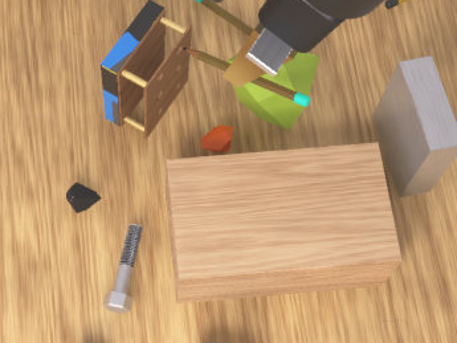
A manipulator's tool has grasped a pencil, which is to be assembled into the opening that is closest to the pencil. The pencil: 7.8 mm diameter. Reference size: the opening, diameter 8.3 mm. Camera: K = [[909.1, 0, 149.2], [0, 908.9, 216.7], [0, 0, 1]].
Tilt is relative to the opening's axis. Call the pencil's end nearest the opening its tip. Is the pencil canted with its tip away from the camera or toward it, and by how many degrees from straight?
Tip away from the camera, 8°

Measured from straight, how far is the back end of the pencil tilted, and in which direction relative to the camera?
8°, toward the camera

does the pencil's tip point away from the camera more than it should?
yes

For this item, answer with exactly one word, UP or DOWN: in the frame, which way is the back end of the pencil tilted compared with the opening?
UP

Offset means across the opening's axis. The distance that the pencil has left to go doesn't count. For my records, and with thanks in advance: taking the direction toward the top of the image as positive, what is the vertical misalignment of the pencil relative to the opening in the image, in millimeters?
+2.8 mm

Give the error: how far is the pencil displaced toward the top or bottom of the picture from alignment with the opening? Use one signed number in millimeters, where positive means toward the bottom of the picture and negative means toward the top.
-2.8 mm
